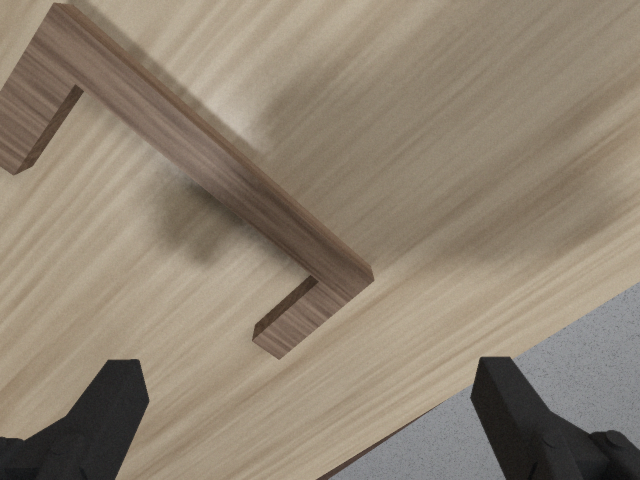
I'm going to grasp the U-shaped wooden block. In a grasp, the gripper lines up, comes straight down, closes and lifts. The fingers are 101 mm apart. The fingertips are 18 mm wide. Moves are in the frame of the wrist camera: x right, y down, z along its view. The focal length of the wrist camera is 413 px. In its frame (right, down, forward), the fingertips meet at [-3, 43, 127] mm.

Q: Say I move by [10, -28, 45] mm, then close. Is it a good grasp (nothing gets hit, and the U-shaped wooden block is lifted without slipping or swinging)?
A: Yes

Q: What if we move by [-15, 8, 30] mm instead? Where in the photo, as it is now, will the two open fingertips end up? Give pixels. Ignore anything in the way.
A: [137, 376] and [405, 373]

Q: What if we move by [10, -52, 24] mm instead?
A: [201, 215] and [479, 215]
